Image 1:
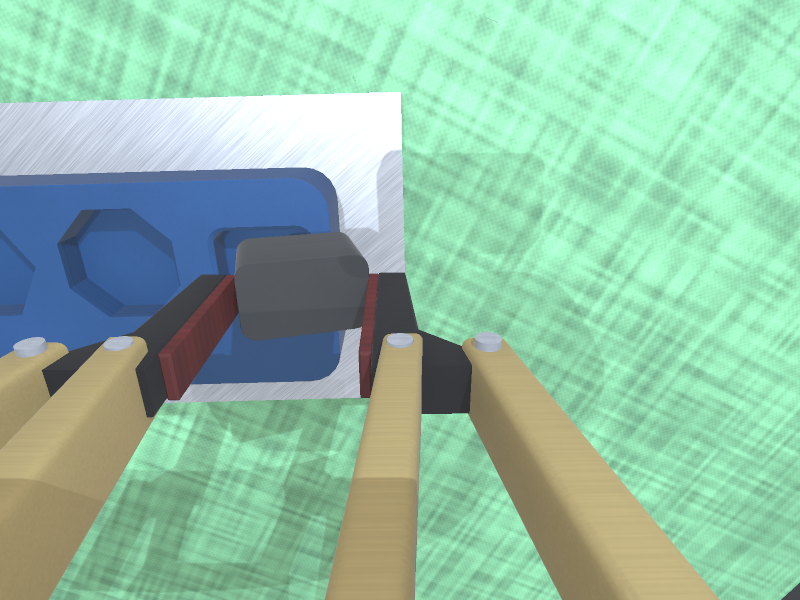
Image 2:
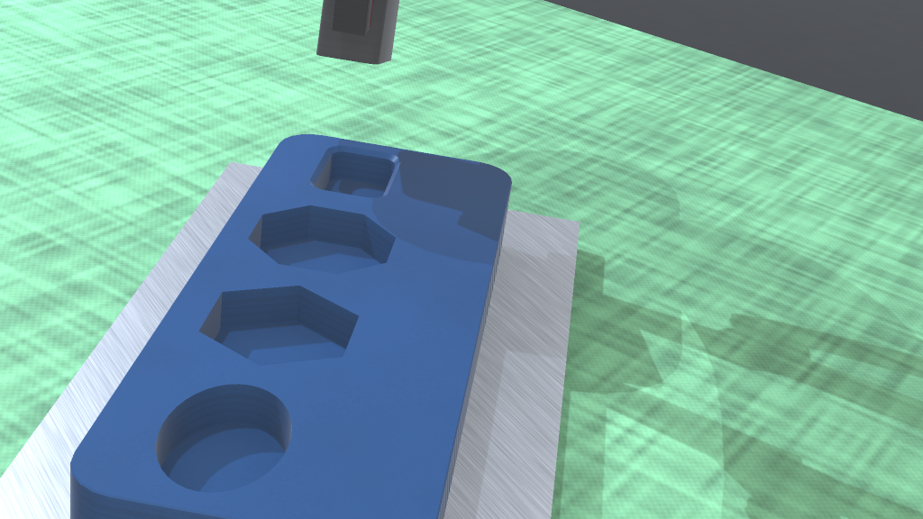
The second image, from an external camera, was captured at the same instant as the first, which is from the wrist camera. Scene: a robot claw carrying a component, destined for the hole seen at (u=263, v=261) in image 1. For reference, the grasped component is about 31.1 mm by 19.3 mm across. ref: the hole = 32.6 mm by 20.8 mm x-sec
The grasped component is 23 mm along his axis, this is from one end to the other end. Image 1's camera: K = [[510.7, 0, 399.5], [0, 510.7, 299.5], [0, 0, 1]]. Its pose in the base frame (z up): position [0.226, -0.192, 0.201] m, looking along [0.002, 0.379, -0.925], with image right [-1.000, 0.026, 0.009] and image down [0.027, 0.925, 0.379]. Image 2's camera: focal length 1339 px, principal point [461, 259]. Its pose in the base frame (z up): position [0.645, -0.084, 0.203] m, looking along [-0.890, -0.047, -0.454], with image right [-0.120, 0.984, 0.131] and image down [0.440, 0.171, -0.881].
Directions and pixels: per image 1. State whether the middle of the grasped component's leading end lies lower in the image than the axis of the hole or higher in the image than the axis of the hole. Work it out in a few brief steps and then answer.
Leading end at [297, 268], hole at [263, 261]
Gap along the axis ≈ 29.7 mm
Pushed straight in, it lands at [313, 240]
Its miss has a component of 21.2 px up in the image
Scale that way ≈ 2.89 px/mm
Offset = 21.2 / 2.89 = 7.3 mm
=> Higher

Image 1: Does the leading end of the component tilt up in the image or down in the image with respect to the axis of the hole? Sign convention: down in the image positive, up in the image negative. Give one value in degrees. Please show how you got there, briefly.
Leading end at [297, 268]
20 mm back along its center line: [304, 293]
If it were straight, that would be at [282, 295]
The difference has a component of 1.1 px up in the image
At about 3.85 px/mm, that's 1.1 / 3.85 = 0.3 mm
Its back end leans asin(0.3 / 20) = 1° that way, so its leading end points down in the image
=> 1

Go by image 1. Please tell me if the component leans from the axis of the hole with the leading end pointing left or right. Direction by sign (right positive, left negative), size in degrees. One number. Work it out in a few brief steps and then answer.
Leading end at [297, 268]
20 mm back along its center line: [304, 293]
If it were straight, that would be at [282, 295]
The difference has a component of 21.4 px right
At about 4.13 px/mm, that's 21.4 / 4.13 = 5.2 mm
Its back end leans asin(5.2 / 20) = 15° that way, so its leading end points left
=> -15
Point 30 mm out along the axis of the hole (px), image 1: [238, 293]
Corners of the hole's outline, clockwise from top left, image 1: [209, 232], [308, 229], [314, 288], [220, 291]
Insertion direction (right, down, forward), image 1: [-0.01, -0.38, 0.93]
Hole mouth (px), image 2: [356, 170]
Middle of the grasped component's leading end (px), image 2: [354, 57]
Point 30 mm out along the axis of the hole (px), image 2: [366, 78]
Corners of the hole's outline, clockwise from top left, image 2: [334, 145], [398, 156], [380, 197], [311, 185]
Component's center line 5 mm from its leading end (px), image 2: [356, 41]
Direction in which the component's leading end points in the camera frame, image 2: [-0.15, 0.97, 0.21]
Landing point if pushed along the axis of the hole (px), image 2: [345, 146]
